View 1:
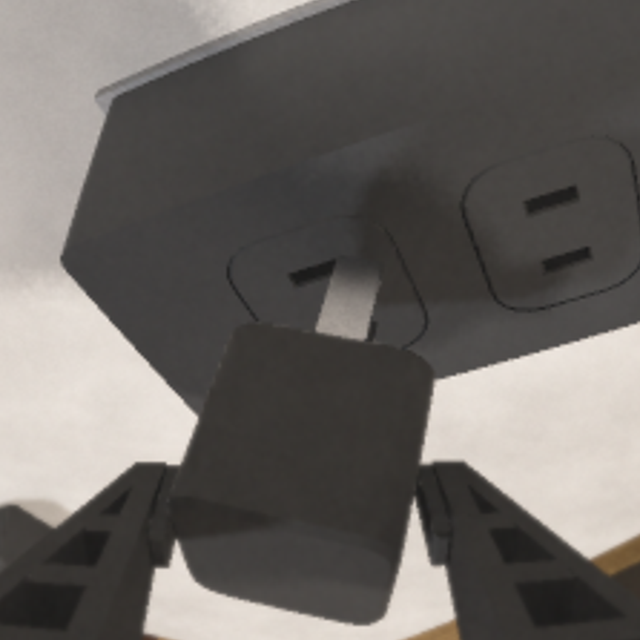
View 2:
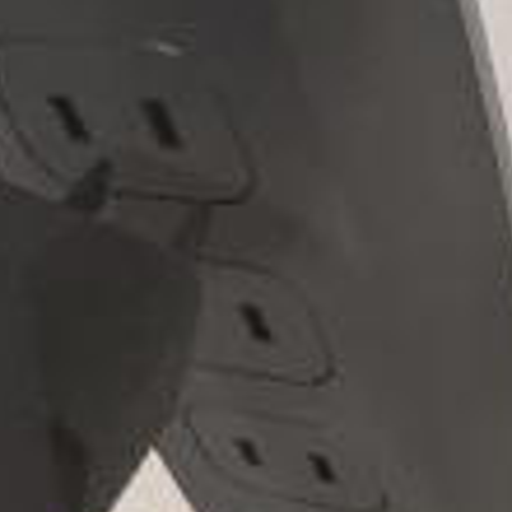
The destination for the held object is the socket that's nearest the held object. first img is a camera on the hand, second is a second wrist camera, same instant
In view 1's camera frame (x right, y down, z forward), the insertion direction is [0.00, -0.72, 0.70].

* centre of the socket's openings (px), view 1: [331, 300]
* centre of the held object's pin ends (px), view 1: [359, 291]
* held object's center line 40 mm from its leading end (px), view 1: [289, 546]
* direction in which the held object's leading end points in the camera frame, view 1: [0.24, -0.72, 0.65]
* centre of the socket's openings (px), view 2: [114, 122]
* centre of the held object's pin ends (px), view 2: [154, 197]
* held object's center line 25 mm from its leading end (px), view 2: [46, 336]
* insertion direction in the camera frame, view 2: [0.46, -0.76, 0.45]
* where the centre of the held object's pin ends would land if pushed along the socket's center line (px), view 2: [173, 164]
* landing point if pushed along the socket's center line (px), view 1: [357, 265]

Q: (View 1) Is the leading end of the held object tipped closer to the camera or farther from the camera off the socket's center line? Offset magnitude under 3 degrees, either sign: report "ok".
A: ok

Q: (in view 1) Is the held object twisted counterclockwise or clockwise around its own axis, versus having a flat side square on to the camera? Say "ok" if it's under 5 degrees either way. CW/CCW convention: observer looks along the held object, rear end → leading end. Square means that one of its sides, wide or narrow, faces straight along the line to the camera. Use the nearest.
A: counterclockwise

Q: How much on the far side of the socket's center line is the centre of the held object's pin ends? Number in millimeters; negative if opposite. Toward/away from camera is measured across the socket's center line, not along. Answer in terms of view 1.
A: -7.2

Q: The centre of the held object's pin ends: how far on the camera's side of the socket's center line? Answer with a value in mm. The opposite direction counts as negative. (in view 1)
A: 7.2

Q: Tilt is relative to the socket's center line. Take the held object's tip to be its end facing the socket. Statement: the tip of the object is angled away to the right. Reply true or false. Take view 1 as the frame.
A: true

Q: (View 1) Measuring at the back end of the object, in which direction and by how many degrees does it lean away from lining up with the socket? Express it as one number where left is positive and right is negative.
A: +14°

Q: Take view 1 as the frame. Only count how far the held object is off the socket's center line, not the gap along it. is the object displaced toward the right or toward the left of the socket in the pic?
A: toward the right

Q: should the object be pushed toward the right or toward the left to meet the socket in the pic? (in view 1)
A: toward the left

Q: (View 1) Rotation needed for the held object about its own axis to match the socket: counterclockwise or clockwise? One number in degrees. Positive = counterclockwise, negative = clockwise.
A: 23

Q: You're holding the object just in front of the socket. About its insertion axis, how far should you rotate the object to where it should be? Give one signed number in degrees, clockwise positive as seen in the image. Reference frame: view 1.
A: -23°
